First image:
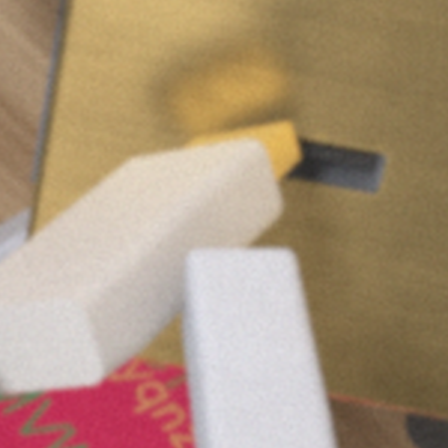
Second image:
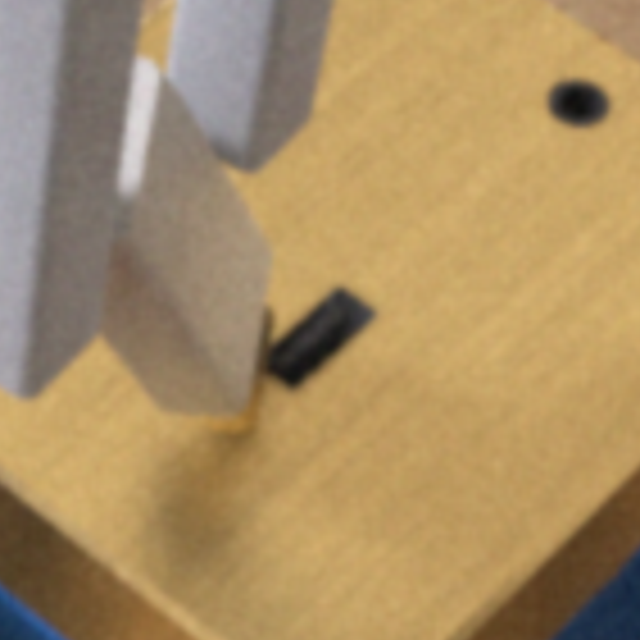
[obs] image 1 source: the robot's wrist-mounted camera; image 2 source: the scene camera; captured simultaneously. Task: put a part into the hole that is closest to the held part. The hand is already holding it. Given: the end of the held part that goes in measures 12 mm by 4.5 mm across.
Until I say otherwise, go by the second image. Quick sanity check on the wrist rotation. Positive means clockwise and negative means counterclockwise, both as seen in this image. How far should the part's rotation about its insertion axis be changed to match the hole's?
30°
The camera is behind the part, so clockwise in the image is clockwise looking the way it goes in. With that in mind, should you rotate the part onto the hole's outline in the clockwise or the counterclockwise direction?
Rotate it in the clockwise direction.
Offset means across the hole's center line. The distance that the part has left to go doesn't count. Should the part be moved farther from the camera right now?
Yes
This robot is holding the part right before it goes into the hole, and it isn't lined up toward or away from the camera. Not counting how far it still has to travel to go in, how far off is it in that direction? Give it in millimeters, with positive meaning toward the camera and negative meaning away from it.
+6 mm
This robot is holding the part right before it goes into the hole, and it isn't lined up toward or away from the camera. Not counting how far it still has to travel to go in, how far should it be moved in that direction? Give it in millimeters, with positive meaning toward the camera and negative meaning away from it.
-6 mm
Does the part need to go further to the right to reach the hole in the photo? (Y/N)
Y
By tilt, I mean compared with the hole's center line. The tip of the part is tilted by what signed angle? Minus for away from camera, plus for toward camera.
-17°
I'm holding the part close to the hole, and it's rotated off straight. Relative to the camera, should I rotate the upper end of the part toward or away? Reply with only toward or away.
away
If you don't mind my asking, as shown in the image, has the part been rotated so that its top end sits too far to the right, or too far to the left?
Its top end sits 14° too far to the left.
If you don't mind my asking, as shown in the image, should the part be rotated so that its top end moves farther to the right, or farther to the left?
Its top end should move 14° farther to the right.
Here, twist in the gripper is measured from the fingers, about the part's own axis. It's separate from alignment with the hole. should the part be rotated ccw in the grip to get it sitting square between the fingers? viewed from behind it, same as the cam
no
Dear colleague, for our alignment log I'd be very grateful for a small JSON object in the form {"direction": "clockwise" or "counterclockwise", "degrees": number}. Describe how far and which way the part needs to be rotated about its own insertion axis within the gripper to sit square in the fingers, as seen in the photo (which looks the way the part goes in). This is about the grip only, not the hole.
{"direction": "clockwise", "degrees": 21}
